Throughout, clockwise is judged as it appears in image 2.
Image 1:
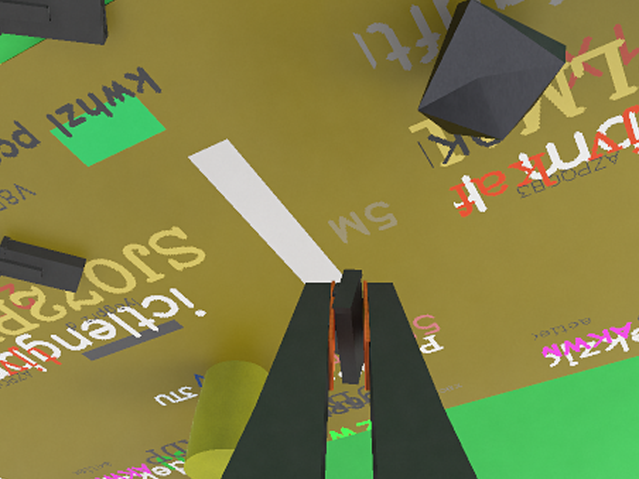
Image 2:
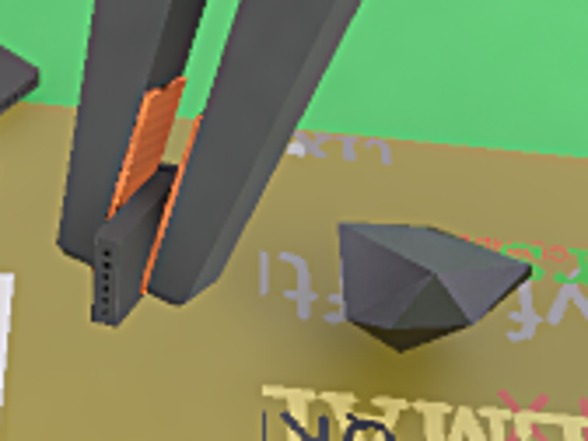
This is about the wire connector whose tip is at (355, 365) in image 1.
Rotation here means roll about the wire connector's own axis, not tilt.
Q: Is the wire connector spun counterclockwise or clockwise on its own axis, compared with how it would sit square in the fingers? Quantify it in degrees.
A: counterclockwise, 11°

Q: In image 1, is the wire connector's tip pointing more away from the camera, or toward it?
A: away

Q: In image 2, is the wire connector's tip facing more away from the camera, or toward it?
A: toward
